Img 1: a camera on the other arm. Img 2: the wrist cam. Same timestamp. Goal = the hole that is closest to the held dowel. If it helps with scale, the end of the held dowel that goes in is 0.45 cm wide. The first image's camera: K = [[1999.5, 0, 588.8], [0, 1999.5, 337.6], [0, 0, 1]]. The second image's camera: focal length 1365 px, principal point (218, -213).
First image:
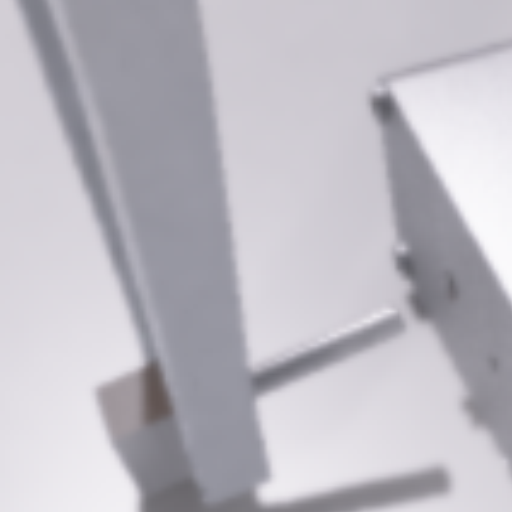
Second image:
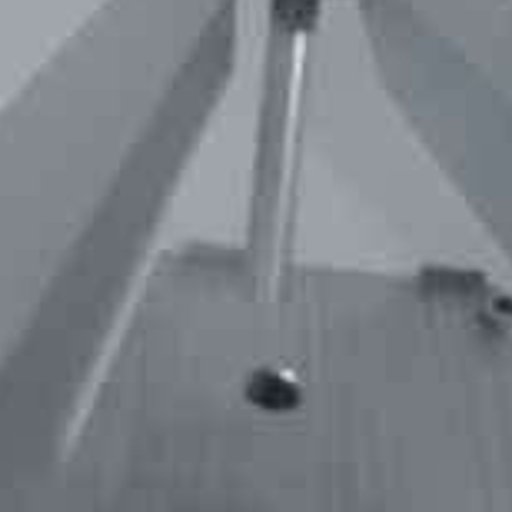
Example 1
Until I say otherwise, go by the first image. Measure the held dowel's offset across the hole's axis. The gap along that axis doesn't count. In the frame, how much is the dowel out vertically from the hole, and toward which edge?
2.2 mm, toward the bottom edge

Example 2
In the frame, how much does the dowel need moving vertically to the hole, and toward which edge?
2.2 mm, toward the top edge

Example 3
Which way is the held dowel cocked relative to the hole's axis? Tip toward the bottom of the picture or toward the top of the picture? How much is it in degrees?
6.6° up

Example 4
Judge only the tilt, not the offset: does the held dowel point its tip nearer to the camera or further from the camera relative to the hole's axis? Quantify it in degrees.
6.7° nearer

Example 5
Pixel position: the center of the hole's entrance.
(450, 286)

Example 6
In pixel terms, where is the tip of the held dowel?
(401, 317)

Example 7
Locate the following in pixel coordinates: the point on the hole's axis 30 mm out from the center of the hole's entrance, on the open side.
(252, 347)

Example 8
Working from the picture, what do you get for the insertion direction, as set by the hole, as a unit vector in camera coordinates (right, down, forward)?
[0.92, -0.30, 0.25]

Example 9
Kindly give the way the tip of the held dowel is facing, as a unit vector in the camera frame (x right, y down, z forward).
[0.90, -0.41, 0.13]

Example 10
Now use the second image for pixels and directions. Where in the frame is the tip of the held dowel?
(263, 300)

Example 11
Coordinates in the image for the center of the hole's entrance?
(273, 388)

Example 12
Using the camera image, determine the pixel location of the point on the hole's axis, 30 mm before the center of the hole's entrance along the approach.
(306, 100)

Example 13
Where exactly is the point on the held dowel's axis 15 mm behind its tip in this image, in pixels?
(279, 145)

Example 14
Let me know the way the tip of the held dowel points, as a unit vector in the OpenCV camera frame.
[-0.10, 0.99, 0.09]

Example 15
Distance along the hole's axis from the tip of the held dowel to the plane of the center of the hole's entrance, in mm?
8.4 mm

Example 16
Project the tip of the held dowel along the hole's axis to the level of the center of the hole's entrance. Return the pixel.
(255, 377)

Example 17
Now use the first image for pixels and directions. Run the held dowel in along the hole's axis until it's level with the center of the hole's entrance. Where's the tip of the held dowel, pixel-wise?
(455, 300)
